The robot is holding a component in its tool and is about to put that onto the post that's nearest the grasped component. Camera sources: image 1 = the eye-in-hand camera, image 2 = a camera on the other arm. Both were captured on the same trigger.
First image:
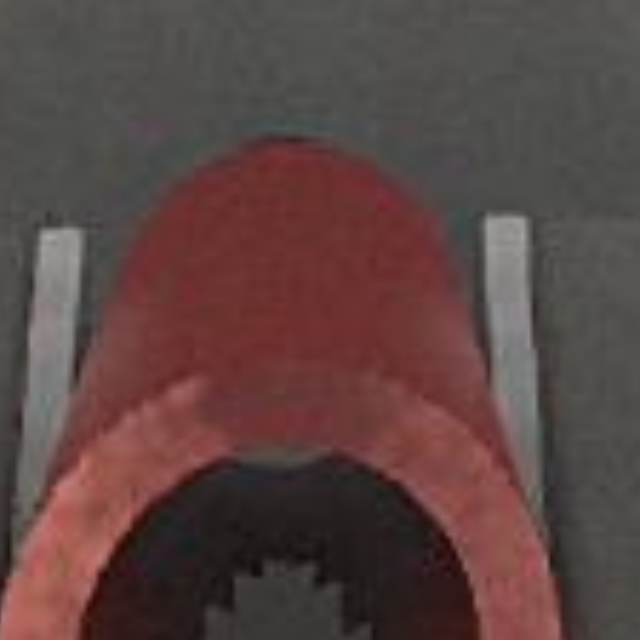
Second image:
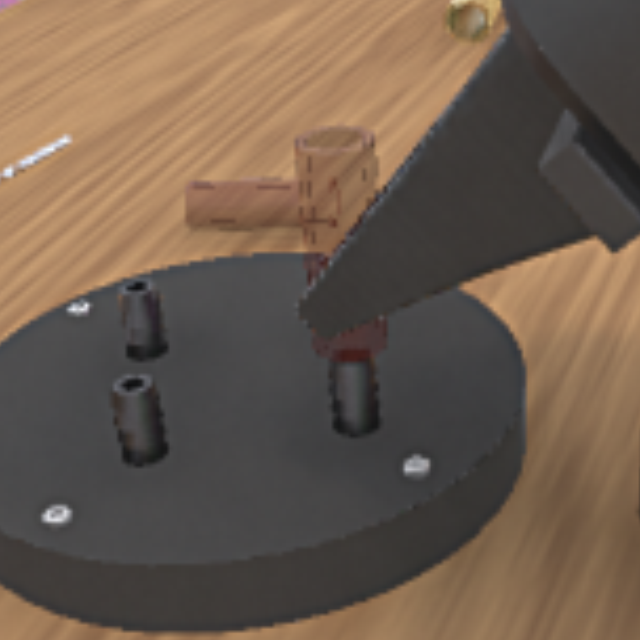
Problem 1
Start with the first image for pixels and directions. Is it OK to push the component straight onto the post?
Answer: Yes. It's lined up and straight, so push it straight on.
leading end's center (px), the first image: [283, 327]
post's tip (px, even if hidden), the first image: [281, 315]
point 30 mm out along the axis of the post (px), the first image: [279, 523]
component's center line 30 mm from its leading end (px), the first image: [280, 548]
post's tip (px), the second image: [351, 354]
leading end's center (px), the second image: [351, 344]
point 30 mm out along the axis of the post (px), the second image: [338, 204]
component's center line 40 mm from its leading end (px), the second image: [334, 139]
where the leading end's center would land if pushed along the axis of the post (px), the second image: [351, 354]
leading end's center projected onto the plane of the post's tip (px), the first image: [283, 317]
